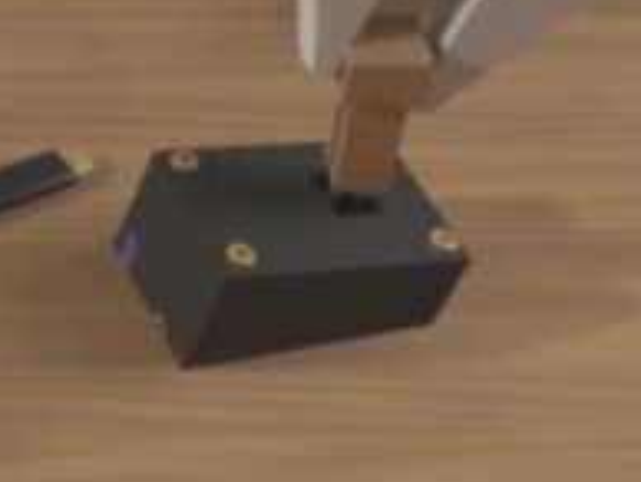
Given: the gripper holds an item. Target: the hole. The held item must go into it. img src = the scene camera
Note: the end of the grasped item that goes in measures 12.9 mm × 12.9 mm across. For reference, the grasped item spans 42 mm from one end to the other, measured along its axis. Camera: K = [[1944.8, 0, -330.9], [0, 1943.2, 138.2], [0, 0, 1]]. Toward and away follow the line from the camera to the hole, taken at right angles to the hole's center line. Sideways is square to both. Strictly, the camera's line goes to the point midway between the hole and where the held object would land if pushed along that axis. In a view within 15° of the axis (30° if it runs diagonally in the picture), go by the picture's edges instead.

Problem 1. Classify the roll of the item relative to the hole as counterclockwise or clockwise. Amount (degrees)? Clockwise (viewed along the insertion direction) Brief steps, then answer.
Across its leading end, its midline runs from (331, 175) to (381, 175)
Matched to the hole, that would run from (333, 180) to (378, 170)
So it's rolled about 19° clockwise
Final answer: clockwise, 19 degrees
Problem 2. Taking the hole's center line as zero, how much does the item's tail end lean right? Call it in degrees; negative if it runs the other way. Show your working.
Leading end at (356, 175)
30 mm back along its center line: (376, 79)
If it were straight, that would be at (406, 81)
The difference has a component of 27.1 px left
At about 4.57 px/mm, that's 27.1 / 4.57 = 5.9 mm
Its tail end leans asin(5.9 / 30) = 11° that way, so its leading end points right
Final answer: -11
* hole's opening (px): (348, 193)
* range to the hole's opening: 50.0 cm
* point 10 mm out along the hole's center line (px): (364, 163)
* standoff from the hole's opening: 7.0 mm
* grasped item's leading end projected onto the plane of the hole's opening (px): (344, 196)
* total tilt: 13 degrees
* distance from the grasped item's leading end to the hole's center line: 1.7 mm
